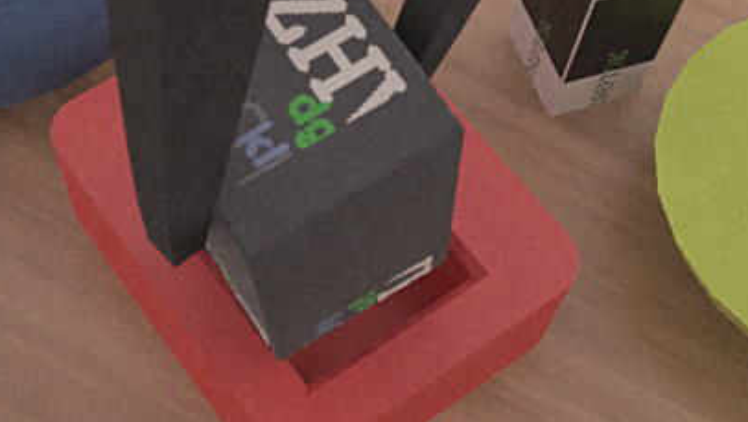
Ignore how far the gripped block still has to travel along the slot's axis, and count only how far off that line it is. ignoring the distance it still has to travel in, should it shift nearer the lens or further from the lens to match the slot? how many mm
nearer the lens, 0.8 mm
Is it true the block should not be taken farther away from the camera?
Yes
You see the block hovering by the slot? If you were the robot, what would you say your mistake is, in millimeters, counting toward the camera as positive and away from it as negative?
-0.8 mm
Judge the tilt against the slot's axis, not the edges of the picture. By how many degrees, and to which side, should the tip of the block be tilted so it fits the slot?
5° to the left
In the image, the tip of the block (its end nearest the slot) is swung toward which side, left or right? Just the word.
right
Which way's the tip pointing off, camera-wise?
Away from the camera.
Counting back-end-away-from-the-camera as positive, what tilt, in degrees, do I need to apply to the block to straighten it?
7 degrees
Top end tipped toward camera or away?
toward
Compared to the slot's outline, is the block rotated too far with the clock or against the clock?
with
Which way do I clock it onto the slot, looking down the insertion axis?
Counterclockwise
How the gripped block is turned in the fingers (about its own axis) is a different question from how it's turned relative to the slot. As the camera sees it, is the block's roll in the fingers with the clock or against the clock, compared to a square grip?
with the clock
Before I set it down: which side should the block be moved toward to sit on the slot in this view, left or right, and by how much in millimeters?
Right, 3.9 millimeters
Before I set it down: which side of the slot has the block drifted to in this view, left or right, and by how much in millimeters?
Left, 3.9 millimeters
